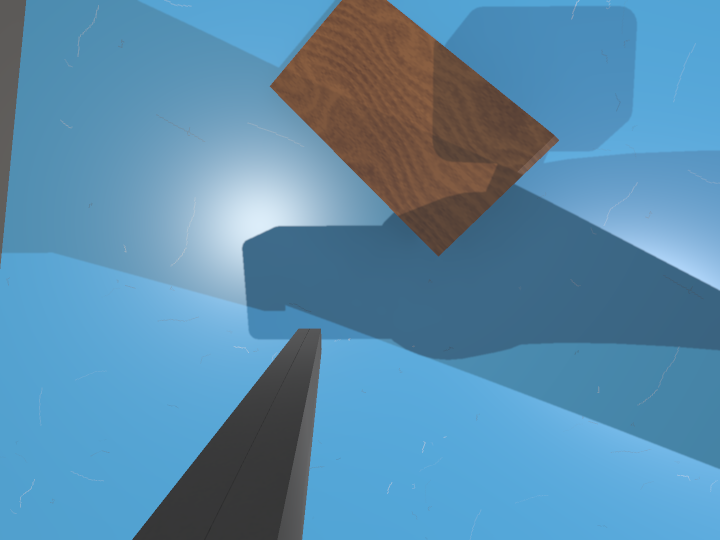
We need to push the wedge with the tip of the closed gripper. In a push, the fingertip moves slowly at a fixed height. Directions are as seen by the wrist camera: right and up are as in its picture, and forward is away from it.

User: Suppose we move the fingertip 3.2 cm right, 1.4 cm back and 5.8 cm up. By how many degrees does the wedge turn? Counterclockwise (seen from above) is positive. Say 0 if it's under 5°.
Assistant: 0
